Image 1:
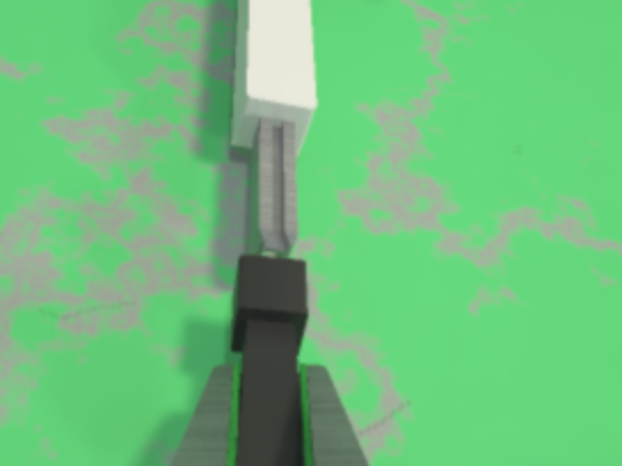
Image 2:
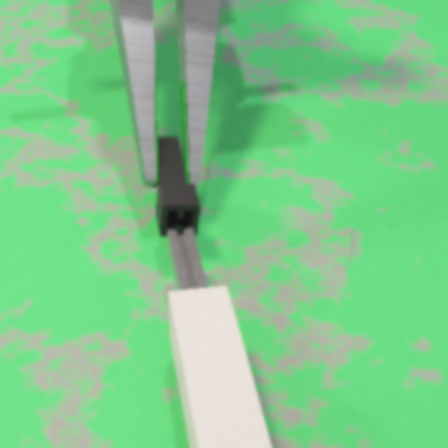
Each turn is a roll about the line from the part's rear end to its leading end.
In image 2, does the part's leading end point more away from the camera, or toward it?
Toward
